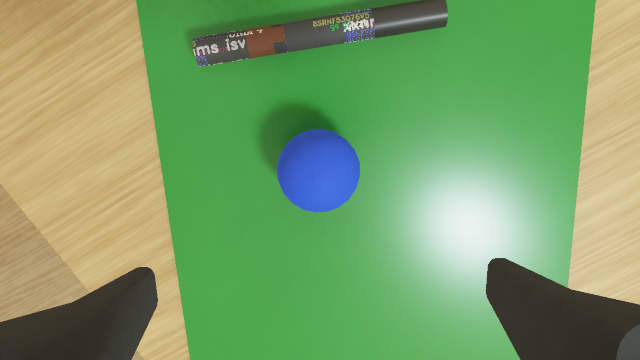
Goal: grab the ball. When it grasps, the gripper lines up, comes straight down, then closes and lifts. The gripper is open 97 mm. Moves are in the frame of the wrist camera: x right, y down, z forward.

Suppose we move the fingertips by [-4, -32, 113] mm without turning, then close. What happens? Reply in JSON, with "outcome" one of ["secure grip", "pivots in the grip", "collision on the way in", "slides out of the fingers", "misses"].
{"outcome": "slides out of the fingers"}
